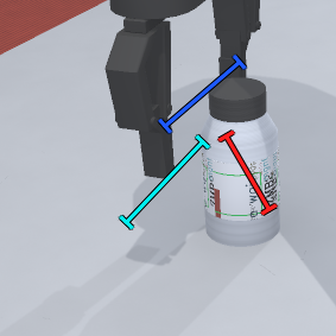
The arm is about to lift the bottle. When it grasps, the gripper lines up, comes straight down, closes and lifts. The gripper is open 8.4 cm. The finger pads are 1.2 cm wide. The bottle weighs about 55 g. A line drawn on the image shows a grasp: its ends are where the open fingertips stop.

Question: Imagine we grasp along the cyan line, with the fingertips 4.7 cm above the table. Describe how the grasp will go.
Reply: A finger hits the bottle on the way in.
